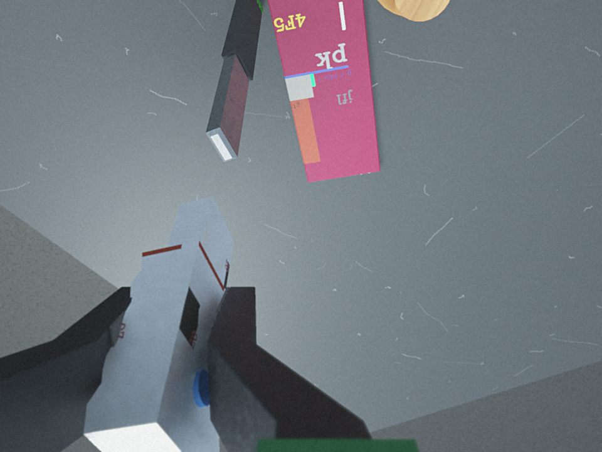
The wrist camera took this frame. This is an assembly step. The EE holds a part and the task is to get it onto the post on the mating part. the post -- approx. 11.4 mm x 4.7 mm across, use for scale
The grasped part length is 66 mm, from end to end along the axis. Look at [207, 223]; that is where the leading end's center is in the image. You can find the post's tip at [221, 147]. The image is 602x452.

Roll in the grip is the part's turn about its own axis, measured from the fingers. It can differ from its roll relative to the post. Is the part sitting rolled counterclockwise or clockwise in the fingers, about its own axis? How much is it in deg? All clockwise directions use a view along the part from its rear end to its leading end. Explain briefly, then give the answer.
Across its leading end, its midline runs from [191, 226] to [224, 219]
Square in the fingers, that would run from [190, 223] to [225, 223]
So it's rolled about 15° counterclockwise
=> Counterclockwise, 15 degrees
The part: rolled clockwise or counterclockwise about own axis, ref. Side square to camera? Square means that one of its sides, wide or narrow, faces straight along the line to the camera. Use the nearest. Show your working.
Across its leading end, its midline runs from [191, 226] to [224, 219]
Square to the camera, that would run from [190, 219] to [225, 226]
So it's rolled about 32° counterclockwise
=> Counterclockwise
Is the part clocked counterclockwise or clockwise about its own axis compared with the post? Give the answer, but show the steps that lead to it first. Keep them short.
Across its leading end, its midline runs from [191, 226] to [224, 219]
Matched to the post, that would run from [192, 228] to [223, 217]
So it's rolled about 7° clockwise
=> Clockwise
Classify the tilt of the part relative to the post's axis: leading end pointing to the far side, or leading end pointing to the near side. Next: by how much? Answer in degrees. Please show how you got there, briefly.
If it were straight, the part would be seen about 42° from end-on
It's seen about 40° from end-on
Its rear end leans 42 - 40 = 2° to the near side, so its leading end points to the far side
=> Far side, 2 degrees
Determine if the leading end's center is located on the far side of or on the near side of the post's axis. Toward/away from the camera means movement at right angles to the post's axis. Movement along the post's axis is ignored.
Far side
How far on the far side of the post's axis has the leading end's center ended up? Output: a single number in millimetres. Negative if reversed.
8.6
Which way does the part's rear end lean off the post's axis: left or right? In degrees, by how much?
Left, 1 degree
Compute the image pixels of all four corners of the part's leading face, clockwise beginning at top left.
[179, 203], [213, 195], [234, 241], [202, 248]
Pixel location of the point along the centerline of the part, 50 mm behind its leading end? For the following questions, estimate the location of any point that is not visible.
[171, 381]
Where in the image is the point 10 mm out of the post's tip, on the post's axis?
[217, 166]
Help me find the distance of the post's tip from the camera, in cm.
15.5 cm
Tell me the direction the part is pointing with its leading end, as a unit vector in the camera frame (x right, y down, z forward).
[0.00, -0.64, 0.77]
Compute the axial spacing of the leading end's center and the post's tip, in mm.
24.7 mm
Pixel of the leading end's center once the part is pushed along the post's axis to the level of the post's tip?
[217, 170]
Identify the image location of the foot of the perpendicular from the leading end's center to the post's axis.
[211, 199]
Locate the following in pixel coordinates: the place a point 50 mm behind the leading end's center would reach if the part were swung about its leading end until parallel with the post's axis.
[175, 387]
